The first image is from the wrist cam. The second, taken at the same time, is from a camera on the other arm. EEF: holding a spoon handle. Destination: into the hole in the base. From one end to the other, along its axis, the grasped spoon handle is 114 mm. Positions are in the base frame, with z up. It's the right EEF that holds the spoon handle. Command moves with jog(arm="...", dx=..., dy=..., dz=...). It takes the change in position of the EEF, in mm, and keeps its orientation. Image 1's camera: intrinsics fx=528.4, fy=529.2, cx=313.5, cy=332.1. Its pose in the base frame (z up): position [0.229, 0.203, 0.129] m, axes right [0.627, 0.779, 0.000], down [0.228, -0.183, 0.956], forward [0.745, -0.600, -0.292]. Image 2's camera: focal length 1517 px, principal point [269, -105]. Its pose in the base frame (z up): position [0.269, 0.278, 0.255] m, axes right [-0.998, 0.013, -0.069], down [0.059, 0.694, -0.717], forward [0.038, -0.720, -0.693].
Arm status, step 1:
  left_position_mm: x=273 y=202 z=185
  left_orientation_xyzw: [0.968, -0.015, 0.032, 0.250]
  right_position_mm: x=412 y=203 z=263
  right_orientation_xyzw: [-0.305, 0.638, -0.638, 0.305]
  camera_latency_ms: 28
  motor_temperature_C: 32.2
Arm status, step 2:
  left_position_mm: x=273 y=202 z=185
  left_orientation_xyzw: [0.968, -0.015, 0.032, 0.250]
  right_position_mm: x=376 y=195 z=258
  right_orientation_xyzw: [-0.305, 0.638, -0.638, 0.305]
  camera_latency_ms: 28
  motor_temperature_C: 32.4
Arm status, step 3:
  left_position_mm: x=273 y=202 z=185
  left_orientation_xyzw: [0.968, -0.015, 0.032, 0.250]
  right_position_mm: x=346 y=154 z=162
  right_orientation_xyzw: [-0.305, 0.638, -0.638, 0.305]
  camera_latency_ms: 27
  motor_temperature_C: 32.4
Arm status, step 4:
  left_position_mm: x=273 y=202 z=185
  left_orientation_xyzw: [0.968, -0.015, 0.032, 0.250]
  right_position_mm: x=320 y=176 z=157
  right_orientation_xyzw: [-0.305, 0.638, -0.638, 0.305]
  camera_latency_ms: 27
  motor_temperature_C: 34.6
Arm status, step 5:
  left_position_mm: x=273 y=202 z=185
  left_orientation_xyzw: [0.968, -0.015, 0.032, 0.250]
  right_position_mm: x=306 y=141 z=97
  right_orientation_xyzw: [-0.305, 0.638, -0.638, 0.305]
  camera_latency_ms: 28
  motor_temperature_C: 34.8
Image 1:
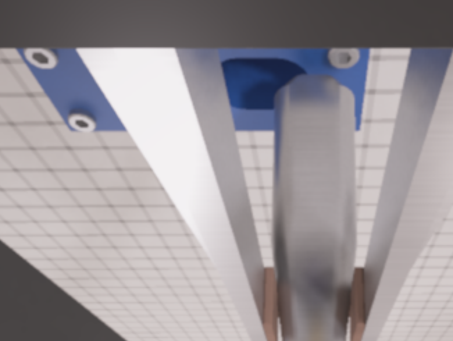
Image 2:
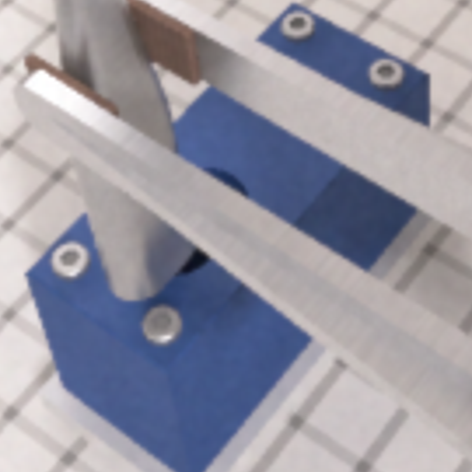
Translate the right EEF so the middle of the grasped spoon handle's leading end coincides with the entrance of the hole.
jog(arm="right", dx=-5, dy=-11, dz=-3)
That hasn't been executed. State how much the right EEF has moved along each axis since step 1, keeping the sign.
x=-106 y=-62 z=-166
